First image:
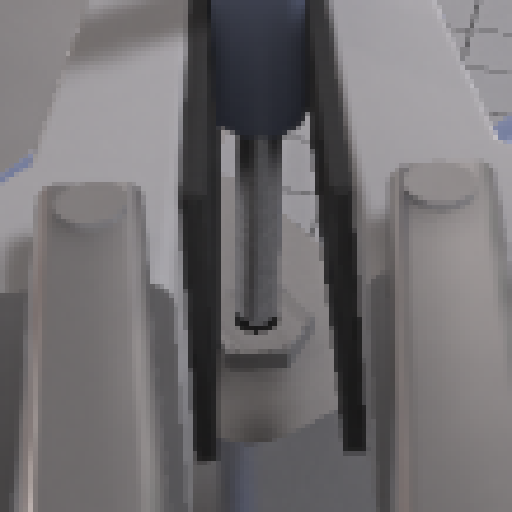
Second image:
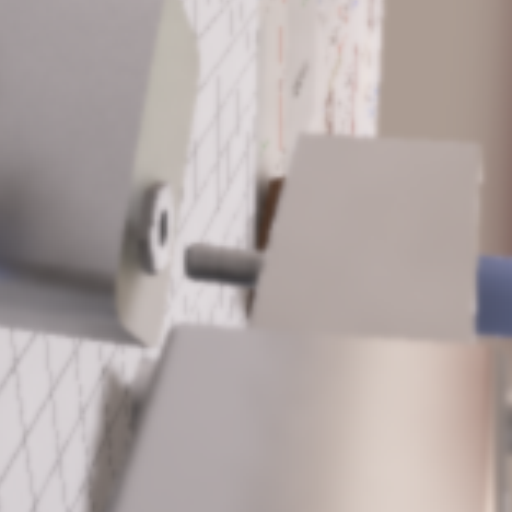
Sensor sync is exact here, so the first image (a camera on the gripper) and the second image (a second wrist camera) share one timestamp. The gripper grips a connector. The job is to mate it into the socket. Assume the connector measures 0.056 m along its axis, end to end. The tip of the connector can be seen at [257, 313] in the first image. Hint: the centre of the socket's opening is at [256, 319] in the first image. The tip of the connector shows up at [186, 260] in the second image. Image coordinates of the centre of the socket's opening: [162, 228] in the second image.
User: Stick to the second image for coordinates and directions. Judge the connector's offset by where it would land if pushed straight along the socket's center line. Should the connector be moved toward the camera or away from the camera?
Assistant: away from the camera
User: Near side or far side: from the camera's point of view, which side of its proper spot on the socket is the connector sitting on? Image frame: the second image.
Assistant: Near side
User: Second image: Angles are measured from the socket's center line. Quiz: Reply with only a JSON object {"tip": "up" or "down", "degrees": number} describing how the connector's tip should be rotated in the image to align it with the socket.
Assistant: {"tip": "down", "degrees": 2}
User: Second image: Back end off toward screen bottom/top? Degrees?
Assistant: Toward screen bottom, 2°
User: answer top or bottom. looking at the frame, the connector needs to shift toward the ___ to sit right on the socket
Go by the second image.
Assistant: top
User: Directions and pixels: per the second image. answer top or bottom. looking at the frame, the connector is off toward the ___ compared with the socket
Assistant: bottom
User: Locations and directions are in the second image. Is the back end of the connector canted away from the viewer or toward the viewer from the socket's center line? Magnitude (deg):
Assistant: 2° away
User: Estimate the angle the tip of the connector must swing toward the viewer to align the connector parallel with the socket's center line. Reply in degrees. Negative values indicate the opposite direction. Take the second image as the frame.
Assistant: -2
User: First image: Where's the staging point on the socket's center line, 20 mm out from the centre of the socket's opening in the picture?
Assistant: [248, 103]
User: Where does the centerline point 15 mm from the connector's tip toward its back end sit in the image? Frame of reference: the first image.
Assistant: [258, 146]
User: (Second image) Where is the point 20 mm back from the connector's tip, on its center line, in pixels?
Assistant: [380, 285]
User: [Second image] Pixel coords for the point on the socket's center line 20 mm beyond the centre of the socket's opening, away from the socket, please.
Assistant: [350, 246]
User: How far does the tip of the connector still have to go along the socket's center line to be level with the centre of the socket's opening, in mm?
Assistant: 3.5 mm
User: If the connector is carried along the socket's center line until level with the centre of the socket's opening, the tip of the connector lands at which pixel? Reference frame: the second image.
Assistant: [153, 257]
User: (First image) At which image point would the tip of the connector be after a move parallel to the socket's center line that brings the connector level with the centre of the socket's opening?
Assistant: [258, 351]
